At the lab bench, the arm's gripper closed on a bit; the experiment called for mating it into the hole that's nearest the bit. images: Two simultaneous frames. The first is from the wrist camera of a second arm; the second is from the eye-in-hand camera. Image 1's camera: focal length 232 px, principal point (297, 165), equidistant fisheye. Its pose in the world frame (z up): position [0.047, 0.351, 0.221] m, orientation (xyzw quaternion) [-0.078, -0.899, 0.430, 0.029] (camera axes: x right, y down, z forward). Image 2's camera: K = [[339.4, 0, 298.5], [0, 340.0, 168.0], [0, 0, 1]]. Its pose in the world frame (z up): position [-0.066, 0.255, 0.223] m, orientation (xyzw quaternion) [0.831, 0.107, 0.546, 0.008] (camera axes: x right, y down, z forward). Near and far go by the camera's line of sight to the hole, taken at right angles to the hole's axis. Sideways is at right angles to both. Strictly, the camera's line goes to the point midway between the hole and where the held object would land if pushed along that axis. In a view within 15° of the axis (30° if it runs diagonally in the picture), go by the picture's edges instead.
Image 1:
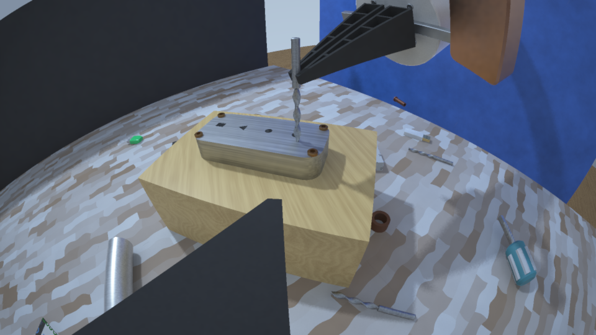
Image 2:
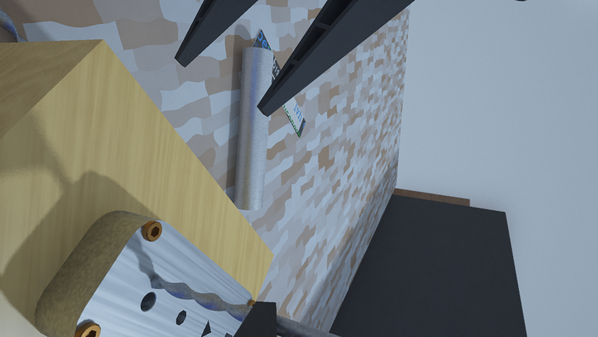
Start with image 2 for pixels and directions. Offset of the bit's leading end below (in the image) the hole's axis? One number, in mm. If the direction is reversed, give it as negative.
-7
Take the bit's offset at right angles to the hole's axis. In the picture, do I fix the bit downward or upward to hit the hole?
Fix it downward in the picture.
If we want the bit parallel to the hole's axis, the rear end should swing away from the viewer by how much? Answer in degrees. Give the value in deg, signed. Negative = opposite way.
0
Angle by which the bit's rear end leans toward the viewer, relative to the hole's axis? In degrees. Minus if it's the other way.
0
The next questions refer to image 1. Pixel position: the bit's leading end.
(297, 139)
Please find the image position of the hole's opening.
(296, 134)
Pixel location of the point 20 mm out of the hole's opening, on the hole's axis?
(295, 108)
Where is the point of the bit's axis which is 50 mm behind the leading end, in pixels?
(296, 67)
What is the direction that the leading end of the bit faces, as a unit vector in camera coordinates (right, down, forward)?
[0.01, 0.78, 0.63]
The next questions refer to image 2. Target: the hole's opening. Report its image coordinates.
(148, 301)
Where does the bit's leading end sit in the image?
(154, 280)
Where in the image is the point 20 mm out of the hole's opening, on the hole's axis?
(194, 320)
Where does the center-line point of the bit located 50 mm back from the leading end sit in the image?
(285, 327)
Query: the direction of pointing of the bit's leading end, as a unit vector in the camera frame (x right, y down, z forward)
[-0.91, -0.13, 0.40]
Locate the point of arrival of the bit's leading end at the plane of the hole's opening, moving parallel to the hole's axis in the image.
(154, 280)
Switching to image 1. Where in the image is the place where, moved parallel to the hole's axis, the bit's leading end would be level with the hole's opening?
(297, 140)
